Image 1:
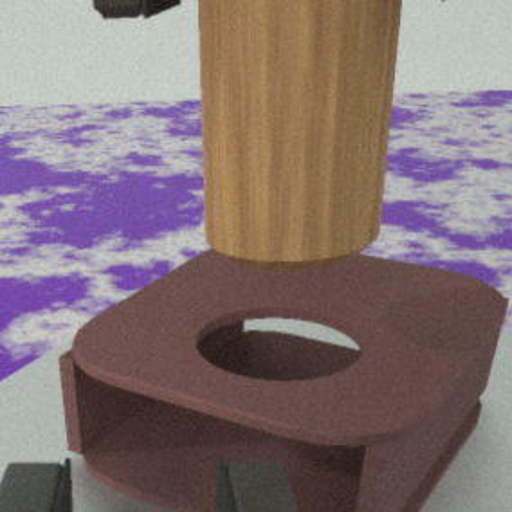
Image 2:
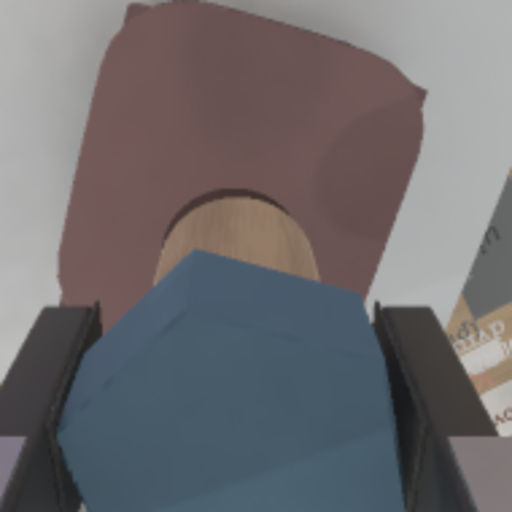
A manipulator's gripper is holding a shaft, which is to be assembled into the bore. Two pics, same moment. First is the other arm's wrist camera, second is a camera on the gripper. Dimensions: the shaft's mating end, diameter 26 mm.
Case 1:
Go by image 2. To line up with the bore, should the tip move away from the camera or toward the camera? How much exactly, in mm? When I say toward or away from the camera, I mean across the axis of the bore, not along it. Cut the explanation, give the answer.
Away, 3.2 mm
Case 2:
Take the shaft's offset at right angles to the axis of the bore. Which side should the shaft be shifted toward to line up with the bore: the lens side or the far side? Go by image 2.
the far side
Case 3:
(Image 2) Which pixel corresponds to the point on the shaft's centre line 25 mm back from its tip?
(237, 330)
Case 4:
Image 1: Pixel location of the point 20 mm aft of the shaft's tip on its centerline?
(295, 98)
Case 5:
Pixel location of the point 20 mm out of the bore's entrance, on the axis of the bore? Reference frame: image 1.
(288, 214)
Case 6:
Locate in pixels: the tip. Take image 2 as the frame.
(237, 267)
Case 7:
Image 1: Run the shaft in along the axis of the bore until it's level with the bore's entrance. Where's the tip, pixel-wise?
(283, 333)
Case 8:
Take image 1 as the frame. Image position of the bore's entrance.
(278, 341)
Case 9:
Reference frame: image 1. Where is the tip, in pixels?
(290, 244)
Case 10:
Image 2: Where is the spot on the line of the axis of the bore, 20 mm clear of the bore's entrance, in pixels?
(237, 297)
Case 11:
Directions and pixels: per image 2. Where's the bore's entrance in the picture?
(232, 256)
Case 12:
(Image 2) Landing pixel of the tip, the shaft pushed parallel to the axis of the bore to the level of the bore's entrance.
(233, 240)
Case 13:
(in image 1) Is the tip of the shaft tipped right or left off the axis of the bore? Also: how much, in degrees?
Right, 3°
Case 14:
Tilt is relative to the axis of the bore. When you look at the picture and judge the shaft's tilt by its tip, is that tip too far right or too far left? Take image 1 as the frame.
The tip is too far right.
